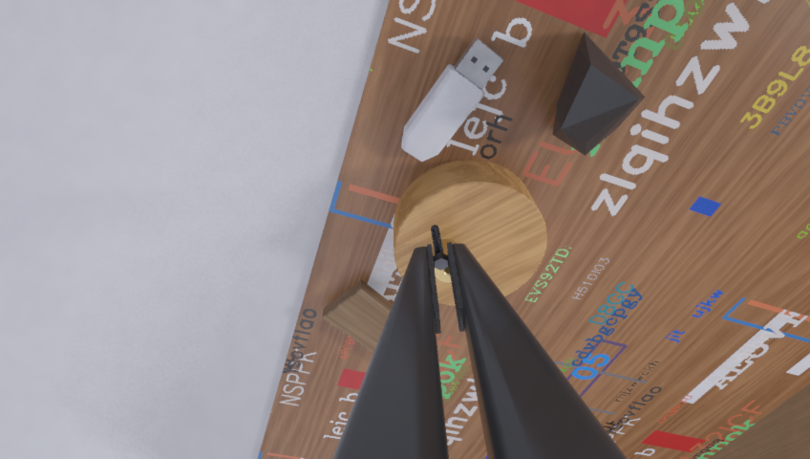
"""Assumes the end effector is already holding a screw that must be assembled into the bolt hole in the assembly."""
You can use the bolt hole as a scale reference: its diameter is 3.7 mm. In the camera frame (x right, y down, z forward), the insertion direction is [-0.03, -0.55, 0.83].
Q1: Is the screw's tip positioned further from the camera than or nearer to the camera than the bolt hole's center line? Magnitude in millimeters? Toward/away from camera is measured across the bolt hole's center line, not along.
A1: 22.3 mm nearer

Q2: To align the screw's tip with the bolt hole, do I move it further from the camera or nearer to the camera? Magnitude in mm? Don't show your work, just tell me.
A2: 22.3 mm further

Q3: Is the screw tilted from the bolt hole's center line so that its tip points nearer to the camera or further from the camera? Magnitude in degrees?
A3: 0.7 degrees nearer
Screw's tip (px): (434, 228)
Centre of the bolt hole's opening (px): (449, 270)
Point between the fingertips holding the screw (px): (439, 253)
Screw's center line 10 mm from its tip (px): (437, 245)
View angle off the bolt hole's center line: 39.8 degrees
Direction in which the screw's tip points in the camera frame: [-0.04, -0.56, 0.83]
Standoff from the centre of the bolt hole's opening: 3.0 mm
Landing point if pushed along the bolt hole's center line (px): (434, 223)
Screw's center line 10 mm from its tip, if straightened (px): (437, 245)
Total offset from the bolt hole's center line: 22.4 mm
